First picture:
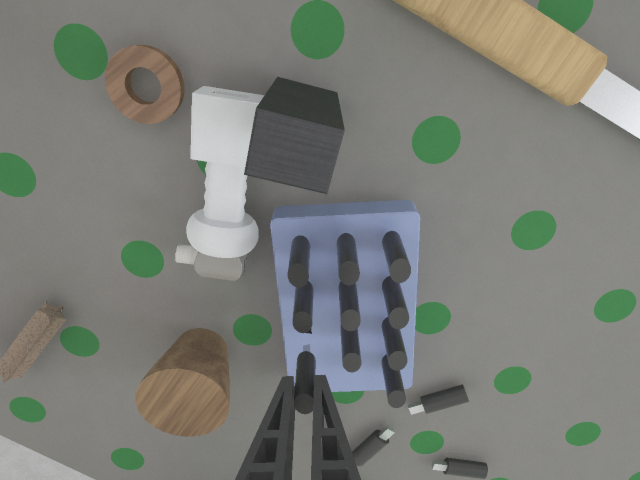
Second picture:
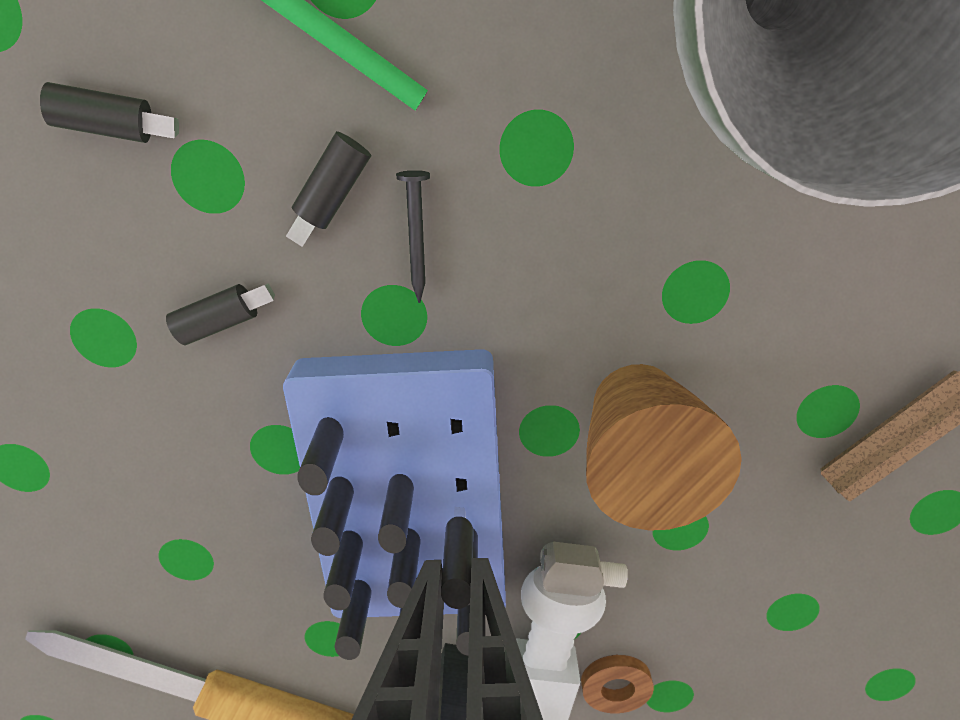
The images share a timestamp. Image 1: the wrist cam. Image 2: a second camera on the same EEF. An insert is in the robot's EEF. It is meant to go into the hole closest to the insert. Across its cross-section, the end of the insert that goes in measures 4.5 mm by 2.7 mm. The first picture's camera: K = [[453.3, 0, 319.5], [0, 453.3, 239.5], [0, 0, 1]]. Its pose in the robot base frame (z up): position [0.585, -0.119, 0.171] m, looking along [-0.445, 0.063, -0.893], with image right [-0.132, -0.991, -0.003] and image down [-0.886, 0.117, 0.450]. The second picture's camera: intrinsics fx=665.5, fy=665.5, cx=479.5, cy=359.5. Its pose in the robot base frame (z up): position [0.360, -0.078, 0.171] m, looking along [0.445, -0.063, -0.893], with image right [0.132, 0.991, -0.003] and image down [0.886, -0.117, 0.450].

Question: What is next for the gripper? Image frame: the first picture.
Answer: It's lined up and straight, so slide it straight in.
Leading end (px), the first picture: (306, 348)
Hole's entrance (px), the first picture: (307, 329)
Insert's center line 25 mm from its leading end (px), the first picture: (304, 398)
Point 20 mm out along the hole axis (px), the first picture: (306, 363)
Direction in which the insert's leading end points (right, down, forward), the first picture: [0.00, -0.45, 0.89]
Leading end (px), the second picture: (460, 512)
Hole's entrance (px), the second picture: (461, 484)
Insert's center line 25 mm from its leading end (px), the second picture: (456, 585)
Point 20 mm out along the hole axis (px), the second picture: (459, 534)
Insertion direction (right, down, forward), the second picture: [0.00, -0.45, 0.89]
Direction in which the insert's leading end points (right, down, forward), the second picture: [0.00, -0.45, 0.89]
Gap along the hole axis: 12 mm
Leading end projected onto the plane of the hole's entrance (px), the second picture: (461, 484)
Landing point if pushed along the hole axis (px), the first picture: (307, 329)
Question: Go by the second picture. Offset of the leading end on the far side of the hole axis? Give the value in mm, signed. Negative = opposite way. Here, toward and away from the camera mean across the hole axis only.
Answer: 0
